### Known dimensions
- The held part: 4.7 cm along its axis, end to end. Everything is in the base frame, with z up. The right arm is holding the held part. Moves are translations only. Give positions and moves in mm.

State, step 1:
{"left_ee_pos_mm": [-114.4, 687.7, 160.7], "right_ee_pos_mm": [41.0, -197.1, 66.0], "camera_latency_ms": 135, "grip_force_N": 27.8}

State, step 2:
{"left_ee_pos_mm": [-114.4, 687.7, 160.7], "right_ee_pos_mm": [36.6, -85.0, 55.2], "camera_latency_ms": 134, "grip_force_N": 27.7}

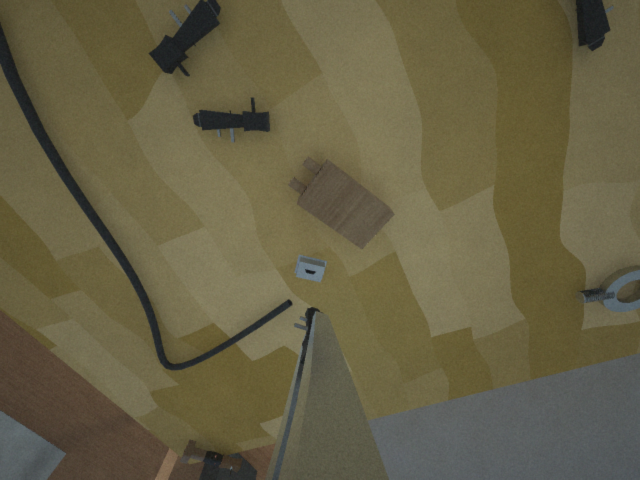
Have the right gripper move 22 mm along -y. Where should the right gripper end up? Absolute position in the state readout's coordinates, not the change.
[36.6, -107.0, 55.2]
